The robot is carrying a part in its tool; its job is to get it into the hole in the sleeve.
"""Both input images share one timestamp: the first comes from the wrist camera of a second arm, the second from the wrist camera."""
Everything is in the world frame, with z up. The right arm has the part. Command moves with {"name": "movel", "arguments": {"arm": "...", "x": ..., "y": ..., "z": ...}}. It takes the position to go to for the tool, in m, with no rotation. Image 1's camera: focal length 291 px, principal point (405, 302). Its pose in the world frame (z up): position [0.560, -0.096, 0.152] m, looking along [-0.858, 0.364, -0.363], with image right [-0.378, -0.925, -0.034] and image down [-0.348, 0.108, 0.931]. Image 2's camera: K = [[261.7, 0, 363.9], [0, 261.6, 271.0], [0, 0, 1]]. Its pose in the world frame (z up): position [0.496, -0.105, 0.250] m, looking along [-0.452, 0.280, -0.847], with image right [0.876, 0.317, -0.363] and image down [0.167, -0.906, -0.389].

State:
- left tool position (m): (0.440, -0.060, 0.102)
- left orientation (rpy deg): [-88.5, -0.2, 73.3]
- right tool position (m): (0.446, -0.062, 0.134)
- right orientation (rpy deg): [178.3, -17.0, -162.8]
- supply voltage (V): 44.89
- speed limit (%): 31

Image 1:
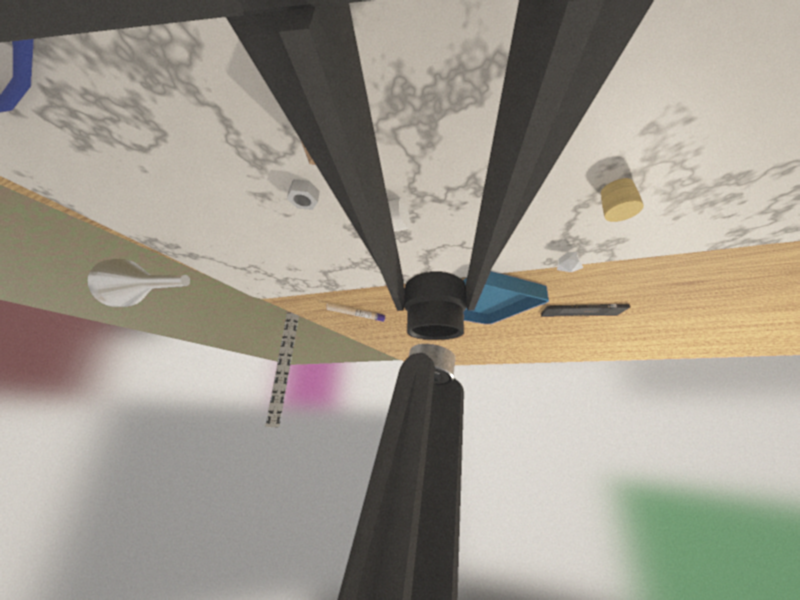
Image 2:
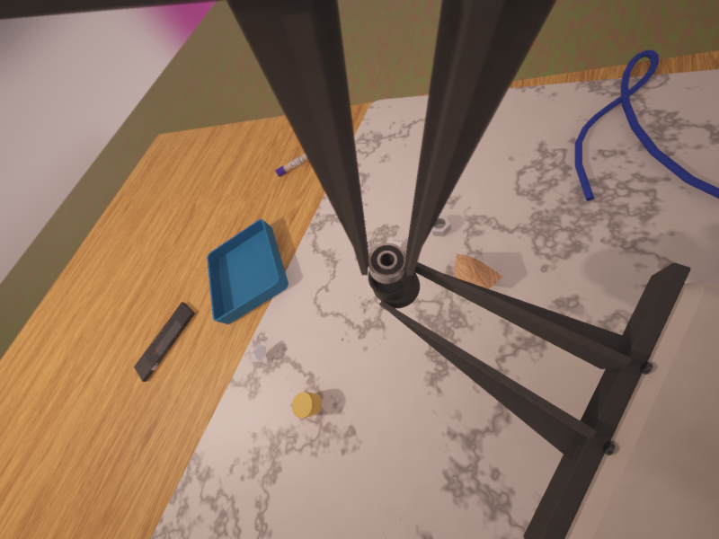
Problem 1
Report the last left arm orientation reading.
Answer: [-88.5, -0.2, 73.3]
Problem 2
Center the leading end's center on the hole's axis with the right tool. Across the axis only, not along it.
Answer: {"name": "movel", "arguments": {"arm": "right", "x": 0.444, "y": -0.063, "z": 0.134}}
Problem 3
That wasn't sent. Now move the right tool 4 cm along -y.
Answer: {"name": "movel", "arguments": {"arm": "right", "x": 0.446, "y": -0.102, "z": 0.134}}
